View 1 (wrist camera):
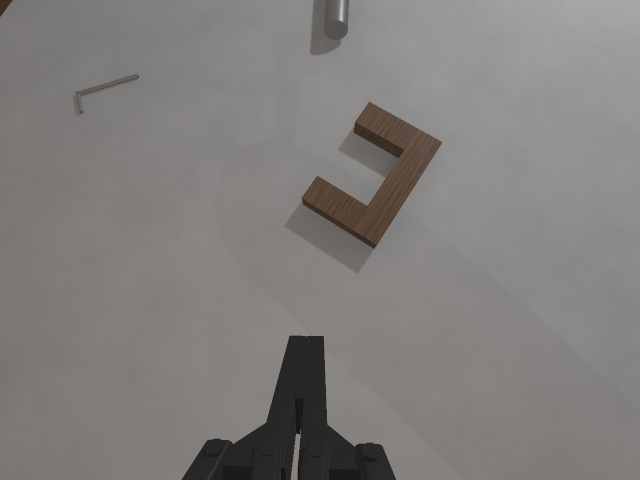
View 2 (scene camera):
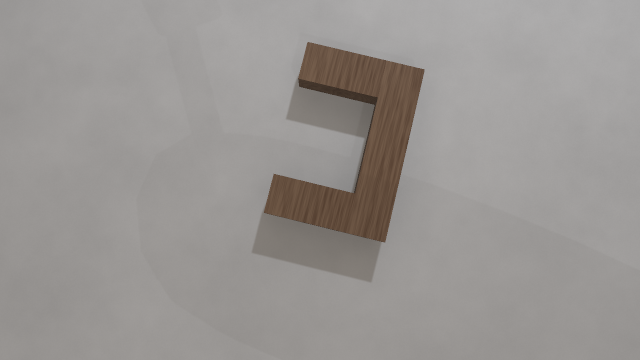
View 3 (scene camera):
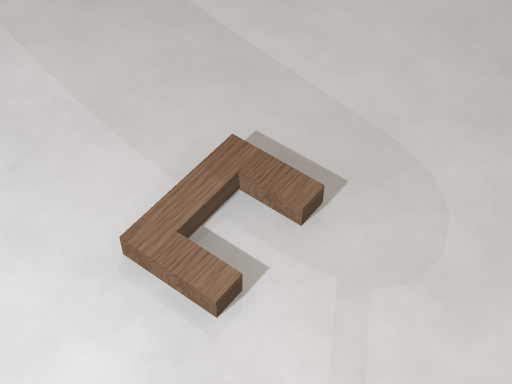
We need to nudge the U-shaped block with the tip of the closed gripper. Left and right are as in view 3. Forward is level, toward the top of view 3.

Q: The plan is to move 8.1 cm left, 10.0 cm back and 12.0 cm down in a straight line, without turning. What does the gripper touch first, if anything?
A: Nothing
